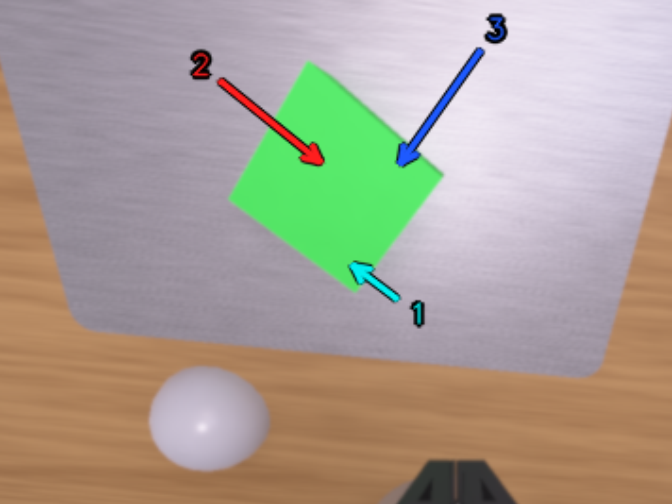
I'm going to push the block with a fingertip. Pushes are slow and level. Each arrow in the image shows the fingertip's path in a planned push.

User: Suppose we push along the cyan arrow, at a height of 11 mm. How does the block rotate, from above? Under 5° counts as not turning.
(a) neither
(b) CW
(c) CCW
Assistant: b
